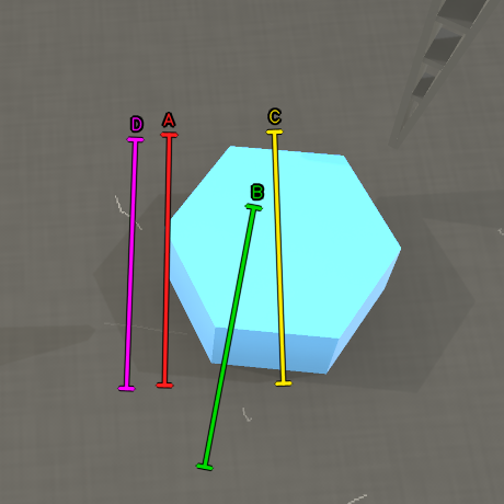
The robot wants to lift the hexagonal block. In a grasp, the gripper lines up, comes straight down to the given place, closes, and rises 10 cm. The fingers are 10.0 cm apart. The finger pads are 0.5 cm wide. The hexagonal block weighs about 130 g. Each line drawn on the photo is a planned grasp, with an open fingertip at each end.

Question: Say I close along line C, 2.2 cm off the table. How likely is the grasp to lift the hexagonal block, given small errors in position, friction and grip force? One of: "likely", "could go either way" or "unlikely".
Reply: likely
